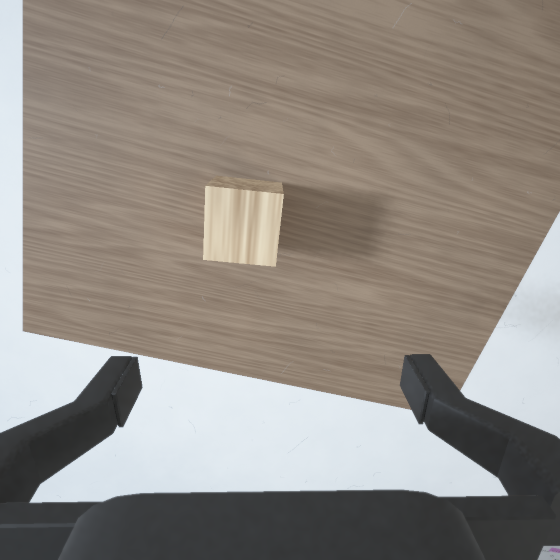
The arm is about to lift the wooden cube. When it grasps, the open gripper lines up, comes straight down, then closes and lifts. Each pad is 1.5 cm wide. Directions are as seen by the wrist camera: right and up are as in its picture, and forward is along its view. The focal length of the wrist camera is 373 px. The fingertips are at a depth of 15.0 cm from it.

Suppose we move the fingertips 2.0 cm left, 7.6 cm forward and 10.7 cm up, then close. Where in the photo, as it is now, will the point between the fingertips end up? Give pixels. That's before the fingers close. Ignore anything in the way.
(242, 164)

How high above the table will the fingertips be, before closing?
2.8 cm

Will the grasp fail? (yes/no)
yes

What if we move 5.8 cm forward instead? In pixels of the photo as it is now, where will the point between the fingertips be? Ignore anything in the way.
(274, 345)

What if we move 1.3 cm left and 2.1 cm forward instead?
(245, 359)
